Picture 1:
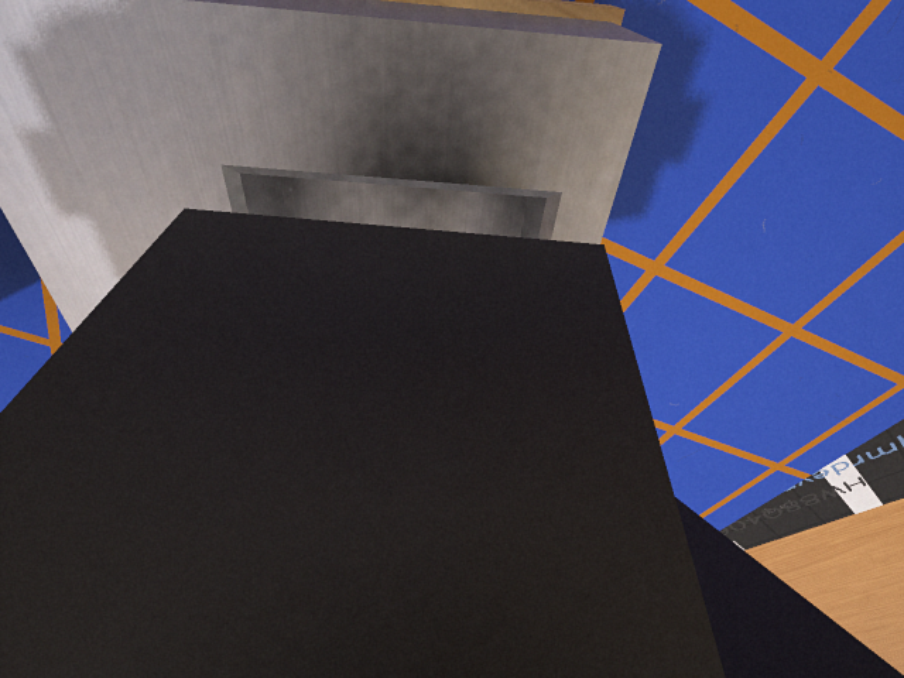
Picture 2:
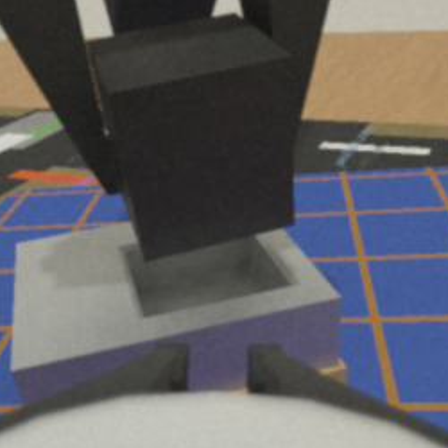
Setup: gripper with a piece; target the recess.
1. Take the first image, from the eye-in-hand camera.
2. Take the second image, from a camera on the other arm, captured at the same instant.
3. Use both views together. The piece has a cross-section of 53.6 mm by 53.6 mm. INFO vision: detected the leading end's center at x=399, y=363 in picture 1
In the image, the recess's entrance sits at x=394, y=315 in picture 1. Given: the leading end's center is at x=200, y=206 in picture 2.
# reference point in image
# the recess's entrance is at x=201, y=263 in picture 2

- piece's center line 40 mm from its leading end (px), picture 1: x=345, y=639
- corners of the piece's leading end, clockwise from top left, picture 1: x=184, y=207, x=604, y=243, x=529, y=457, x=276, y=435
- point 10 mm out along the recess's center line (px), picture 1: x=388, y=345
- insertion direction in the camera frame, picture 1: [0.02, -0.64, 0.77]
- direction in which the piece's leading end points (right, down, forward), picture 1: [0.07, -0.72, 0.69]
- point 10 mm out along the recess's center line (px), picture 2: x=198, y=240
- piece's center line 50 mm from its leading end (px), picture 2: x=182, y=71
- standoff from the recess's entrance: 20.7 mm
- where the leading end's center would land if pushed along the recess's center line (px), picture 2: x=206, y=255
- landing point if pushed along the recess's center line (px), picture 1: x=410, y=294

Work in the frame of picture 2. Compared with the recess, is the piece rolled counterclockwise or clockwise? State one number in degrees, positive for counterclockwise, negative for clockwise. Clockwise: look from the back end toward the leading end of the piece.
0.8

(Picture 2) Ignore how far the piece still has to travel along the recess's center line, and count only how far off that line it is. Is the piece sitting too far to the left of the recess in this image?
No

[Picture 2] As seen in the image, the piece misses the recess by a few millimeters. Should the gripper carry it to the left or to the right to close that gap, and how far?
To the left, 2.2 mm

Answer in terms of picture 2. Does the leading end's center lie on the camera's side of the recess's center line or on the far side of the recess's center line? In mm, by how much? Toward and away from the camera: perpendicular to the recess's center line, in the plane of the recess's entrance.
far side, 6.0 mm

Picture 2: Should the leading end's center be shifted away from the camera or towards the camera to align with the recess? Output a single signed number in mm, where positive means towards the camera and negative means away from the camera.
6.0

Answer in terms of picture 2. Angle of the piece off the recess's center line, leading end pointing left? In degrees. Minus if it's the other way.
-1.0

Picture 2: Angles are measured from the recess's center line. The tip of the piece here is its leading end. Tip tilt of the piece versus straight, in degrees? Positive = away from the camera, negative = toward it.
+6.9°

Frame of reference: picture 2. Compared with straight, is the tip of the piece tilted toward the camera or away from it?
The tip is tilted 6.9° away from the camera.

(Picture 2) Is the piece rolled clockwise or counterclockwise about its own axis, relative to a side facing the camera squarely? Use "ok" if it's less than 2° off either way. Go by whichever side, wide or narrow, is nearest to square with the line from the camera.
counterclockwise

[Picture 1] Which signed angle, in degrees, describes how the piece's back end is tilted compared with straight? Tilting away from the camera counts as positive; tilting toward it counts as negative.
+6.9°

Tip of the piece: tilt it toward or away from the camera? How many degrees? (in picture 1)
Away, 6.9°
